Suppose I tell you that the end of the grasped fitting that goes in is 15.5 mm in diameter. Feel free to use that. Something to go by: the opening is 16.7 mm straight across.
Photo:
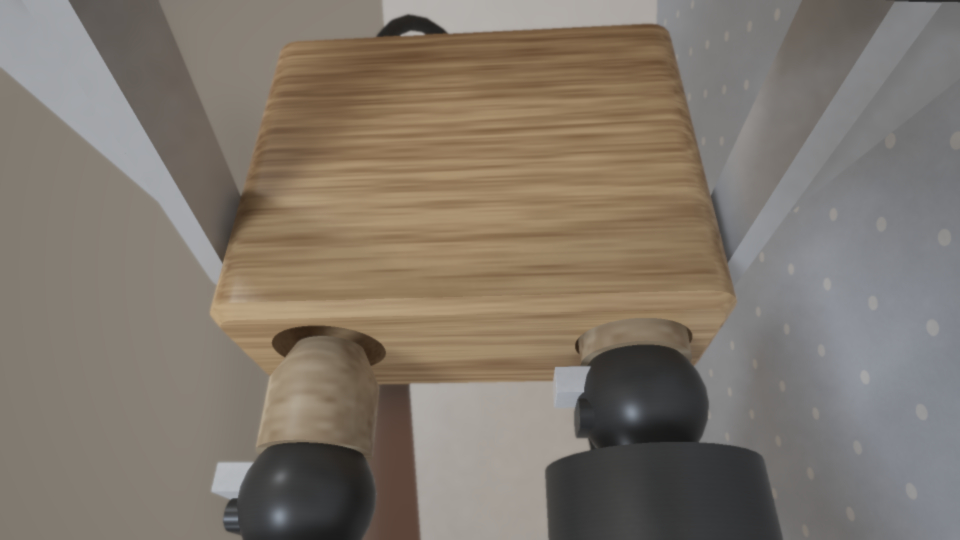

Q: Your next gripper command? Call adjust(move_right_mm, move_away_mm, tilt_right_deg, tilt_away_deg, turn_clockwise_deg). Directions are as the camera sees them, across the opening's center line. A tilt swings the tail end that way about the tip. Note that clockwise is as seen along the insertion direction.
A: adjust(-0.1, 0.3, 0, 0, 0)
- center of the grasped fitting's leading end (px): x=330, y=349
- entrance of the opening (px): x=329, y=349
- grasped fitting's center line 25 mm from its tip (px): x=303, y=532
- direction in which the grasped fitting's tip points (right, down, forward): [0.00, -0.86, 0.51]
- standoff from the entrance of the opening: 0.2 mm
